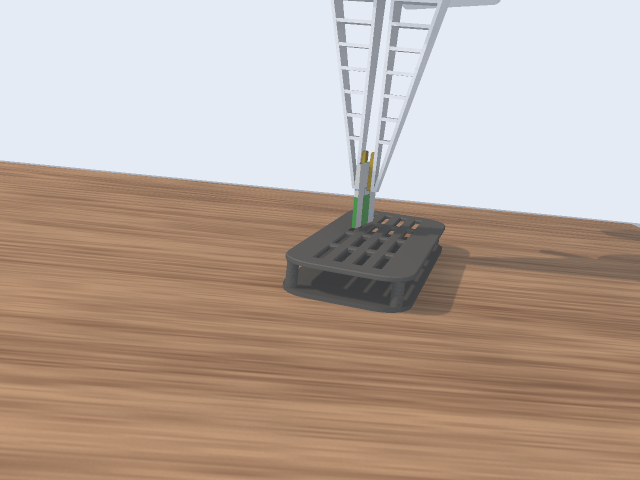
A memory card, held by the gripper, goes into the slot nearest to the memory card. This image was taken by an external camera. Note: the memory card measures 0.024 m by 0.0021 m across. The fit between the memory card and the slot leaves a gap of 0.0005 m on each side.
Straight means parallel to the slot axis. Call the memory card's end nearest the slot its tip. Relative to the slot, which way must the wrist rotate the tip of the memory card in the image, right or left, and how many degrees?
Left, 2.1 degrees
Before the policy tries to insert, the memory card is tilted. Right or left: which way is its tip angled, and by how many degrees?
Right, 2.1 degrees
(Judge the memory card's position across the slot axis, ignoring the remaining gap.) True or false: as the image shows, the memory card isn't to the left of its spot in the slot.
True
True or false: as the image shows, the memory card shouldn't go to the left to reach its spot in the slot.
False
